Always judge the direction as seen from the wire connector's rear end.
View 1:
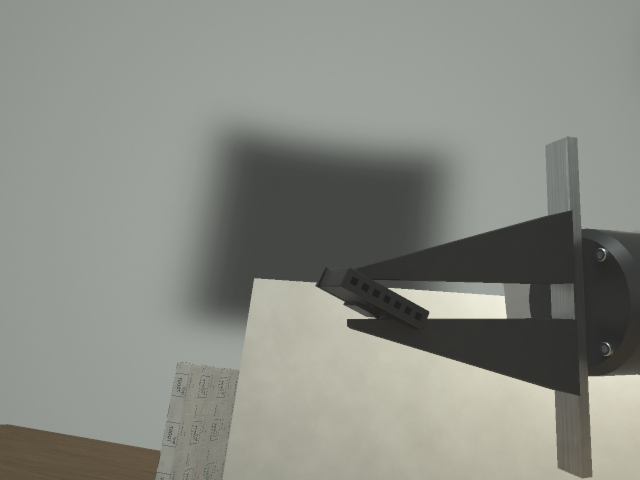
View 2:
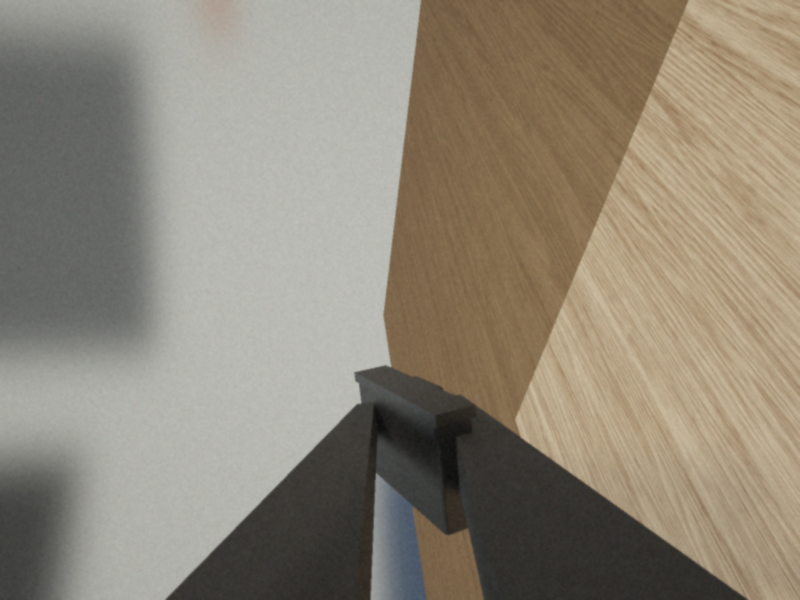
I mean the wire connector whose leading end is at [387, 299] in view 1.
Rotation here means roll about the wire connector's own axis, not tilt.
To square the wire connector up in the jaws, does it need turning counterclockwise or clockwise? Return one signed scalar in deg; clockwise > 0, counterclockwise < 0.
25
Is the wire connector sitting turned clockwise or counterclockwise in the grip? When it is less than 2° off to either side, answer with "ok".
counterclockwise
